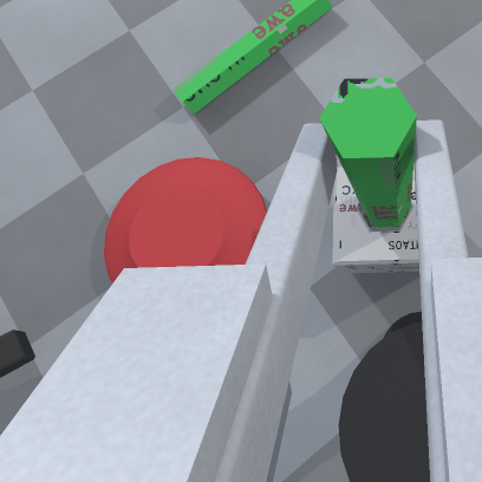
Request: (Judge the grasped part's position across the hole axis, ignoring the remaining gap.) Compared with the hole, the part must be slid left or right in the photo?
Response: Left
